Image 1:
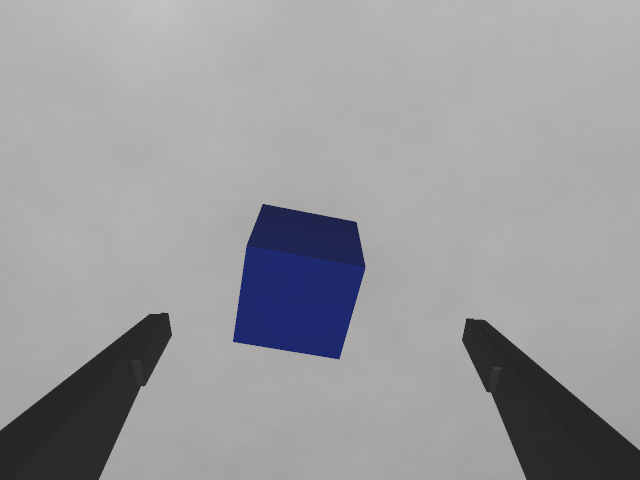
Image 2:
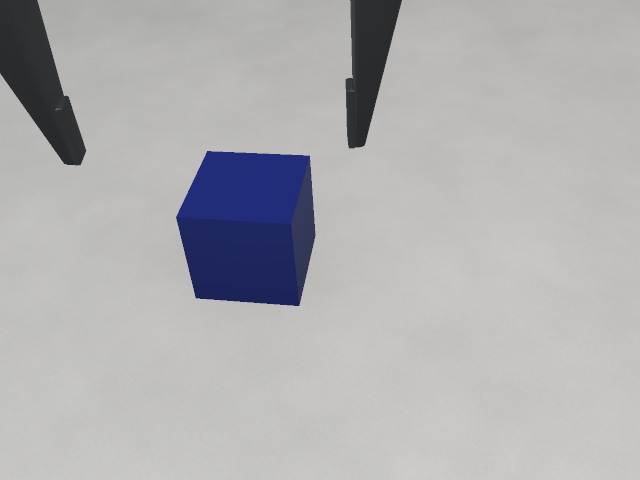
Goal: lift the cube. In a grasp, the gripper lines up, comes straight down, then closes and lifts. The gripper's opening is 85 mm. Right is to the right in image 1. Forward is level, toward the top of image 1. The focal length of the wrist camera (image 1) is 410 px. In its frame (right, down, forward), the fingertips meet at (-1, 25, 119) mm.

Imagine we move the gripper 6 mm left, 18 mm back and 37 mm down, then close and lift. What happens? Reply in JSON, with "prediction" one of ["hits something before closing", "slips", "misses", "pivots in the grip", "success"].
{"prediction": "success"}
